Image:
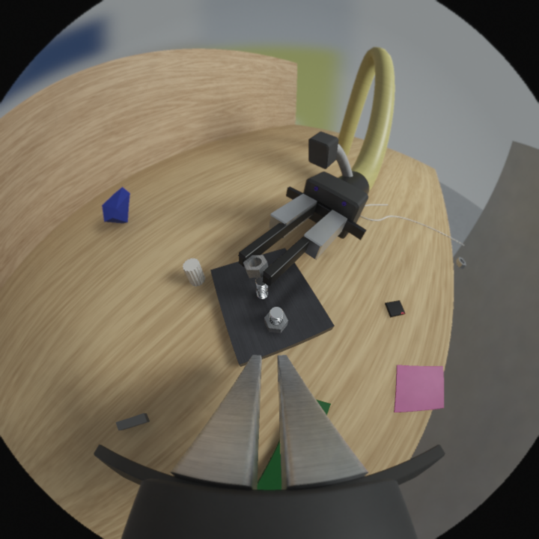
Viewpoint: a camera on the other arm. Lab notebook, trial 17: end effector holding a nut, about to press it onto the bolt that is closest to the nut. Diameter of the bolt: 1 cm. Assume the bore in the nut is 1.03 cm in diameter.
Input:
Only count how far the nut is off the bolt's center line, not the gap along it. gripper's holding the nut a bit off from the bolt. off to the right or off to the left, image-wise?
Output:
to the left
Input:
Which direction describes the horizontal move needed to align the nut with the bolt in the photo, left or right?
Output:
Right
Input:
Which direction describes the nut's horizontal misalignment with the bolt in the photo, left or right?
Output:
Left
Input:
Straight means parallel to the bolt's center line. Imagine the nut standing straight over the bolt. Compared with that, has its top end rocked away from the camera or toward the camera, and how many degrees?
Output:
Away from the camera, 8 degrees.
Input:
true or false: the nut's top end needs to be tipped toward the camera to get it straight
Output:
true
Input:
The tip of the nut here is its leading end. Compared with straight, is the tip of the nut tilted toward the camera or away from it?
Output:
The tip is tilted 8° toward the camera.
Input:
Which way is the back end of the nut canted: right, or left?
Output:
It's canted left.
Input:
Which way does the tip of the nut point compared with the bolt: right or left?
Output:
Right
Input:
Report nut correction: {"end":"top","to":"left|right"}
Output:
{"end":"top","to":"right"}
